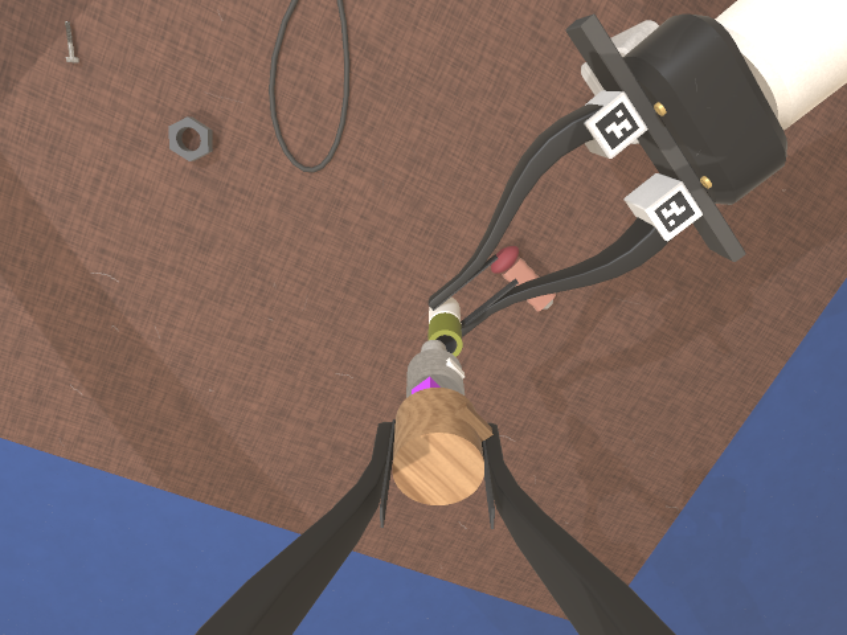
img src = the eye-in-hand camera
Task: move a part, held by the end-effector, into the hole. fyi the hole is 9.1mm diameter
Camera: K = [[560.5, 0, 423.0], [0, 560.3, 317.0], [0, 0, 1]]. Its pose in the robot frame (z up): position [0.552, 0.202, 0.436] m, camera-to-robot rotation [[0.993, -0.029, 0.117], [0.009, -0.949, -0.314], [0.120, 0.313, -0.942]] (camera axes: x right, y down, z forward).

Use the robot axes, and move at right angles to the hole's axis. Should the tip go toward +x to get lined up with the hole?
Yes
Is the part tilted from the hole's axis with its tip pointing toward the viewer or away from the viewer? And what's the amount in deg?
Away, 1°
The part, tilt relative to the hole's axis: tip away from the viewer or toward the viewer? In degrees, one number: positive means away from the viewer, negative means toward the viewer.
1
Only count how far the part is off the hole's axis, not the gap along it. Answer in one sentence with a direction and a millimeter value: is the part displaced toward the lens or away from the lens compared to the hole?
It is displaced 17 mm toward the lens.
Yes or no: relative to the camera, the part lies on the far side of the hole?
No
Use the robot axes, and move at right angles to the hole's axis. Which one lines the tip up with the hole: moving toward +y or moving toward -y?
-y
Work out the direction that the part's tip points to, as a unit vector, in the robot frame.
[0.11, 0.13, -0.99]
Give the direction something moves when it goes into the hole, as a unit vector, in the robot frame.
[0.14, 0.15, -0.98]
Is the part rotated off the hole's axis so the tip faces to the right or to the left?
Left
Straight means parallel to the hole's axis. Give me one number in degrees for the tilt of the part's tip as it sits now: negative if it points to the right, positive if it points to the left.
+2°
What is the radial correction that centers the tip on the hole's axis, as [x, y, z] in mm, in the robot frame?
[4.8, -16.4, -1.8]
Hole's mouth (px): (445, 345)
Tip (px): (433, 350)
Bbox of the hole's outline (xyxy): [433, 335, 456, 355]
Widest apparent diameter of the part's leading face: 24 px
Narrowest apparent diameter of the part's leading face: 21 px
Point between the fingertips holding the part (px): (437, 428)
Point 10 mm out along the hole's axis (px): (445, 358)
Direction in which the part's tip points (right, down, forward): [0.00, -0.43, 0.90]
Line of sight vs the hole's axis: 30°
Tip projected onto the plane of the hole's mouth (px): (434, 307)
